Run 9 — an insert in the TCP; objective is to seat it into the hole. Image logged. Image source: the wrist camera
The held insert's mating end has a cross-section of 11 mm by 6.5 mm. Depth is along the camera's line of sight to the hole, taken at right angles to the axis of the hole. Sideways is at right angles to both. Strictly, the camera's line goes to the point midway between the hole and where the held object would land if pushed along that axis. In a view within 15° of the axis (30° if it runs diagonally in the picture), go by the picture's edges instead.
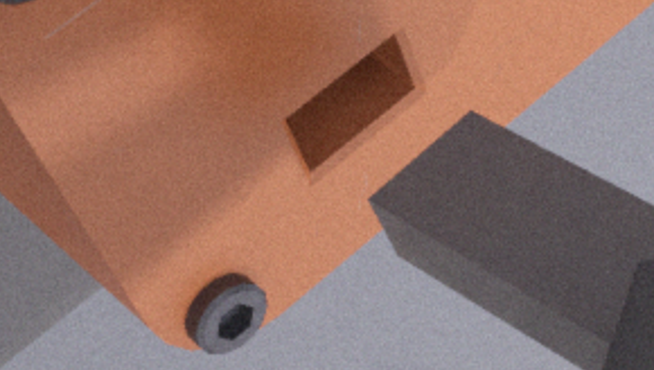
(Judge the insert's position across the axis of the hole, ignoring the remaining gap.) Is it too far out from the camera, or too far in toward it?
Too far out from the camera, 1.4 mm.

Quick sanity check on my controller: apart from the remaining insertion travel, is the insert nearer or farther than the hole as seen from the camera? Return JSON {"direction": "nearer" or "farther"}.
{"direction": "farther"}

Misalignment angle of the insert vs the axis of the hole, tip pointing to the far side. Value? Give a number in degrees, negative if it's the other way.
+9

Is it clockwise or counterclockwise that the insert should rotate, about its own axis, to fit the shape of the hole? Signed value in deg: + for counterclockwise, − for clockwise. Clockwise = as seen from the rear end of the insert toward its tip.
0

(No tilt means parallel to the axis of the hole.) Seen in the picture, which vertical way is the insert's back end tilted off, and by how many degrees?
Up, 5°

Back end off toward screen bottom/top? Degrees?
Toward screen top, 5°
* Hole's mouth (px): (357, 106)
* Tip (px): (434, 182)
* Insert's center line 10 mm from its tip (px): (517, 230)
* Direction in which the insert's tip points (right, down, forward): [-0.72, -0.37, 0.59]
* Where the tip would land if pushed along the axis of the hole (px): (357, 125)
